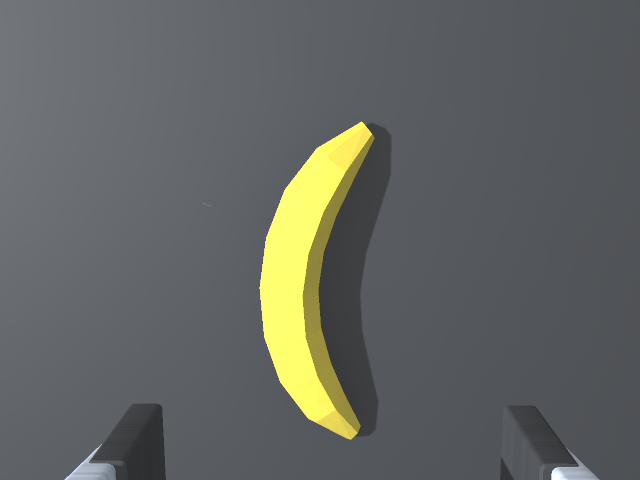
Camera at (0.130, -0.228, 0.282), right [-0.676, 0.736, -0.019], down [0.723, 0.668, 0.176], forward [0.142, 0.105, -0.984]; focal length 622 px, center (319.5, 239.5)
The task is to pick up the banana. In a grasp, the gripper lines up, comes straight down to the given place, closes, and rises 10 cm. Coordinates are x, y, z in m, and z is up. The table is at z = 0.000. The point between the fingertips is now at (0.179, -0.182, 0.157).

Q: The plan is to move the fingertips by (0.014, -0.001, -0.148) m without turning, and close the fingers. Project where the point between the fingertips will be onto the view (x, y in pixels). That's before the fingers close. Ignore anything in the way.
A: (308, 301)

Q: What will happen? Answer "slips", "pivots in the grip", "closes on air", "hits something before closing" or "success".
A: success
